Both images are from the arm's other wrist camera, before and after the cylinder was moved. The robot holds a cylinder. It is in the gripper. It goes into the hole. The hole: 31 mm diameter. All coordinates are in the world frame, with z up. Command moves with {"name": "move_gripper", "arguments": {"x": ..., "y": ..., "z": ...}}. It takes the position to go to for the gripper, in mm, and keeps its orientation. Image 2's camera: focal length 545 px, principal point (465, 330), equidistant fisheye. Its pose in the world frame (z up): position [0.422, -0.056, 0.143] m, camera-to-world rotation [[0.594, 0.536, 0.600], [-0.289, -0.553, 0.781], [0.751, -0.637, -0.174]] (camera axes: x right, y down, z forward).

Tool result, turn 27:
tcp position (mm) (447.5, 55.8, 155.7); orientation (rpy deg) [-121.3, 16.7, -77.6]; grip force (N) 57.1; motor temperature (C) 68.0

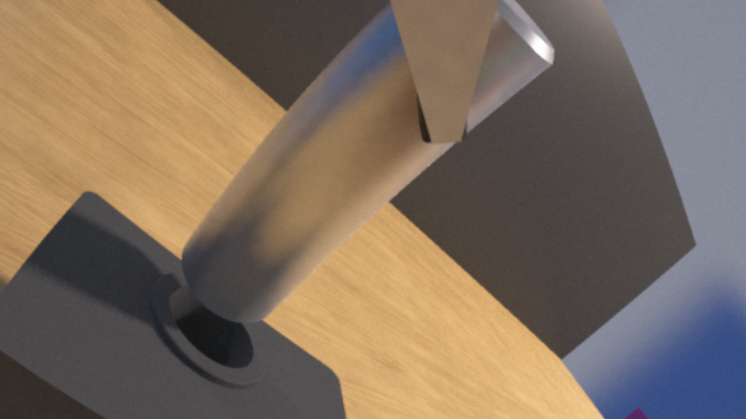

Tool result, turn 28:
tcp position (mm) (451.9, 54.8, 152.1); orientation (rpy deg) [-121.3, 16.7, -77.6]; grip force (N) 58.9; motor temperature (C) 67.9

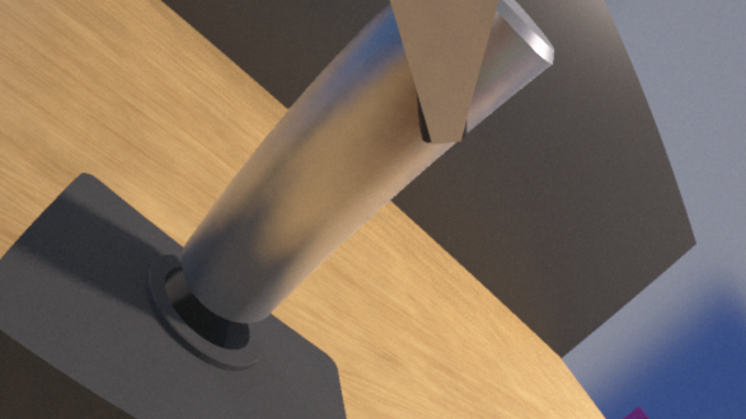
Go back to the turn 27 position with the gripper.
{"name": "move_gripper", "arguments": {"x": 447.5, "y": 55.8, "z": 155.7}}
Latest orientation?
[-121.3, 16.7, -77.6]
